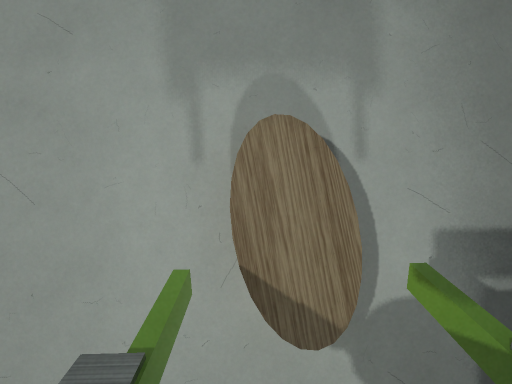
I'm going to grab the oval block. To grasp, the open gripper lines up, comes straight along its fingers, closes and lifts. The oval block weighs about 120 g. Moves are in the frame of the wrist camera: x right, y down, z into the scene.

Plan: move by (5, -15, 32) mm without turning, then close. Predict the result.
It's held firmly, and lifts cleanly.
